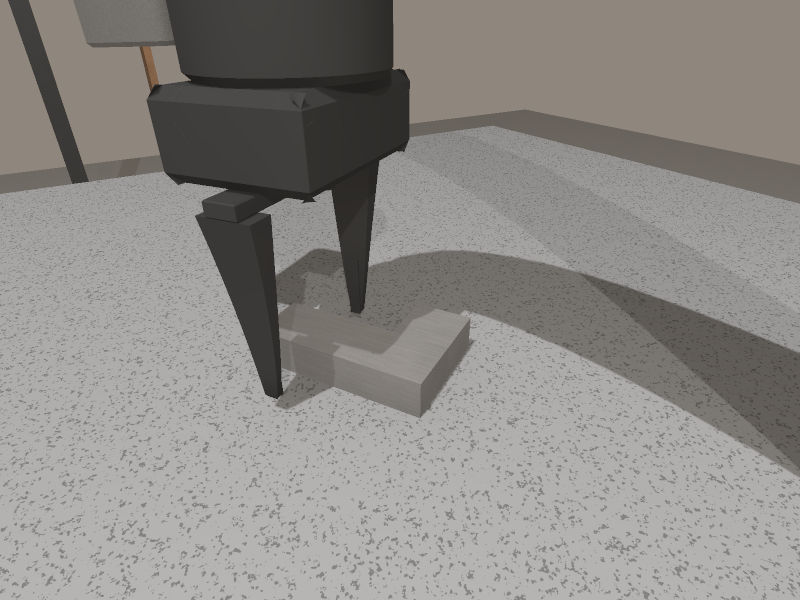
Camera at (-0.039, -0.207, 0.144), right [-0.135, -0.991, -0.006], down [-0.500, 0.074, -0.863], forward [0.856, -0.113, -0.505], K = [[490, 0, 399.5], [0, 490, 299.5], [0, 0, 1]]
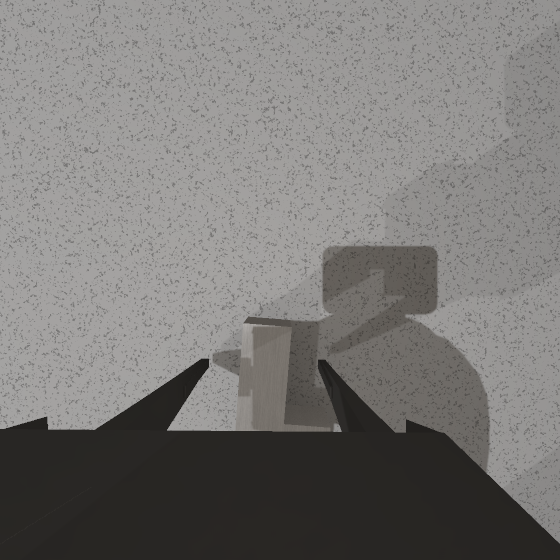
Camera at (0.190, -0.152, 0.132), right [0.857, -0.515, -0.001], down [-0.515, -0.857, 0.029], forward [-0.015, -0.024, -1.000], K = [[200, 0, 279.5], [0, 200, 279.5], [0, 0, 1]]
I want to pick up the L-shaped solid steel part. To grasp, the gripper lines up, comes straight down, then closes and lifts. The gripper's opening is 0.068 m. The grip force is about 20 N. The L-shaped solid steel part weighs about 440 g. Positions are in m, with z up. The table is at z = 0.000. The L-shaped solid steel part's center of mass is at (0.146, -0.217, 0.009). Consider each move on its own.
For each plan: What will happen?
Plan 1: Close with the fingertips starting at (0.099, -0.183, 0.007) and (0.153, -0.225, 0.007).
It's held firmly, and lifts cleanly.
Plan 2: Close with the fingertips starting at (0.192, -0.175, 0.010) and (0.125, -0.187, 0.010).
It slips out as the fingers close.
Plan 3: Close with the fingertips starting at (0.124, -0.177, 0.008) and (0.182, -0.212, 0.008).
It's held firmly, and lifts cleanly.
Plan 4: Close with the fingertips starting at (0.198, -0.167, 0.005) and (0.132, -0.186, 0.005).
It slips out as the fingers close.
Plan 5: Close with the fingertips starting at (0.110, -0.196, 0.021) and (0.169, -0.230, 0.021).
The fingers miss it, and close on air.
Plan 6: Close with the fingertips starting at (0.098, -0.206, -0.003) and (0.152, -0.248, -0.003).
A finger hits the L-shaped solid steel part on the way in.
